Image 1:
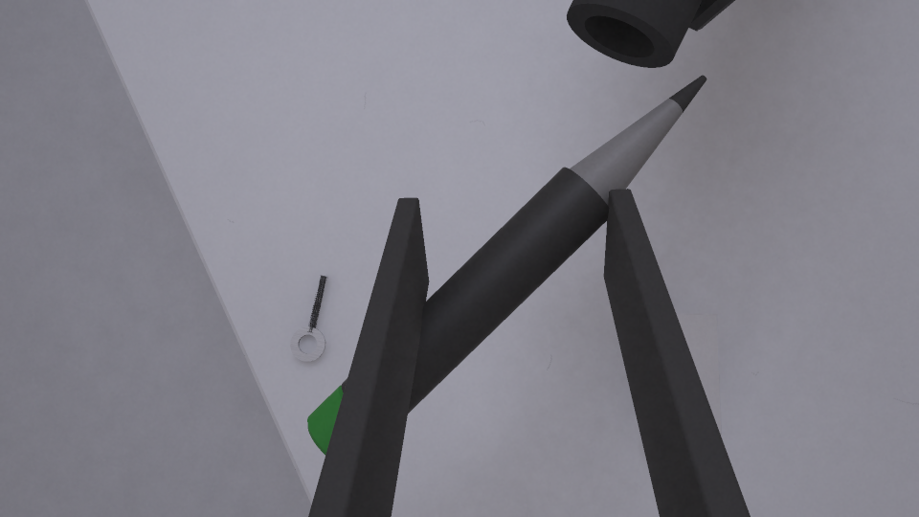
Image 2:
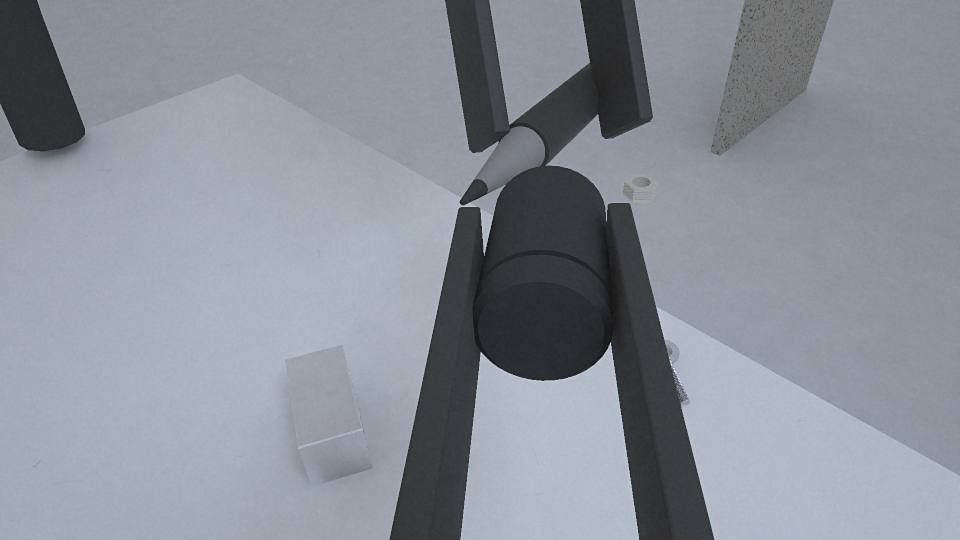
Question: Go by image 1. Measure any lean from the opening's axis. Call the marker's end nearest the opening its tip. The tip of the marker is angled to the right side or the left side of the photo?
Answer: It is angled to the right side.

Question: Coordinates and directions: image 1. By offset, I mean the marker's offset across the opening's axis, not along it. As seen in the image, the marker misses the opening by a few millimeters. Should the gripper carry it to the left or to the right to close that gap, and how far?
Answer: To the left, 21.1 mm
